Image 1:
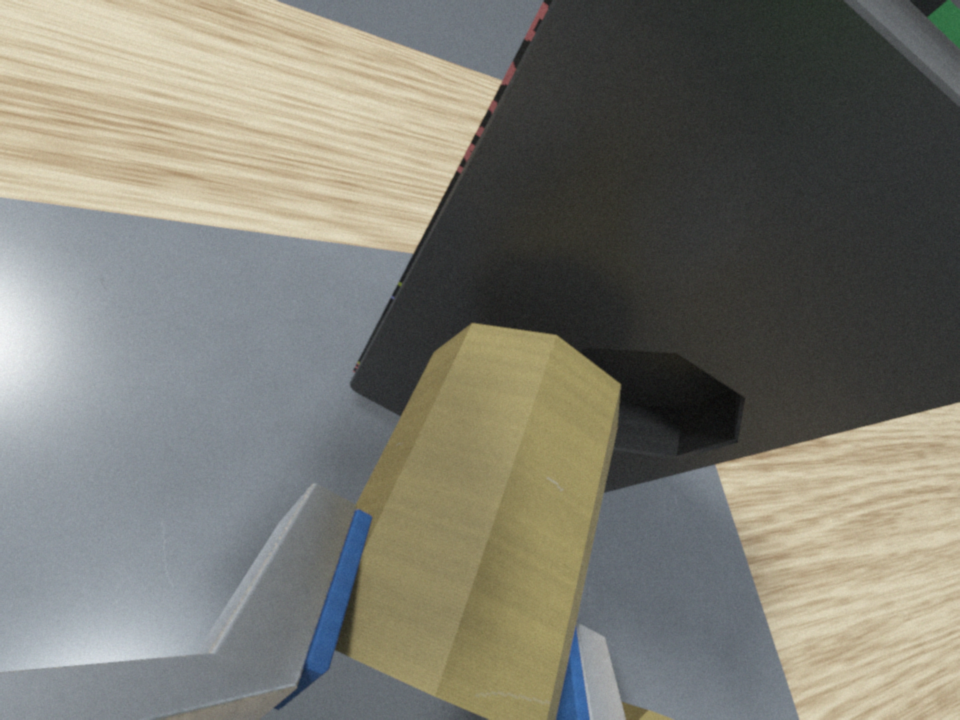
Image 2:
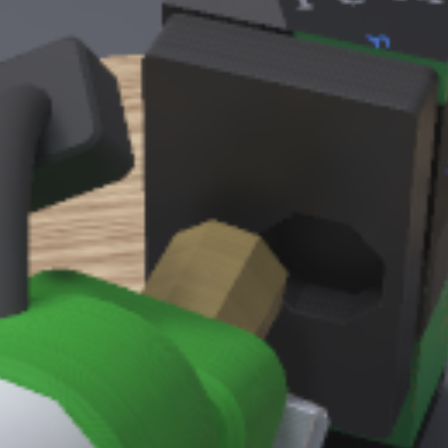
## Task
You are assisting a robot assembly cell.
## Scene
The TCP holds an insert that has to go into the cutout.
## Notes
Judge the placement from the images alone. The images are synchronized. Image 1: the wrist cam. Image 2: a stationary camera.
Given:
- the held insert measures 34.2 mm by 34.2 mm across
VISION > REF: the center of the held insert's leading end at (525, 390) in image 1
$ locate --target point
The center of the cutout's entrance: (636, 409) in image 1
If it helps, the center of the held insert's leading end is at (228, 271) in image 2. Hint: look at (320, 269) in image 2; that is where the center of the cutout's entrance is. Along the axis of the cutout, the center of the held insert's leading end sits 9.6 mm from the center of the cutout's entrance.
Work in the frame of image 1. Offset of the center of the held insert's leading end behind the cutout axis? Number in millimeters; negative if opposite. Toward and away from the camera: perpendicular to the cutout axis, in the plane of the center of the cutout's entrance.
-11.7
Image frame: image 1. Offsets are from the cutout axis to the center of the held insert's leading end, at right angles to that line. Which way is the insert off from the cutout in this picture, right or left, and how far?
Left, 21.6 mm
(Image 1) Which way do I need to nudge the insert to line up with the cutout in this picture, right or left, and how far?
Right, 21.6 mm
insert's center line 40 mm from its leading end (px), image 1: (443, 618)
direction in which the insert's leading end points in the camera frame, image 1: [0.34, -0.77, 0.54]
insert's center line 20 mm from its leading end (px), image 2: (203, 315)
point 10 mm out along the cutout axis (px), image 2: (309, 291)
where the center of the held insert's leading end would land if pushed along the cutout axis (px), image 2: (239, 251)
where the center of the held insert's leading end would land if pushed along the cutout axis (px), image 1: (538, 351)
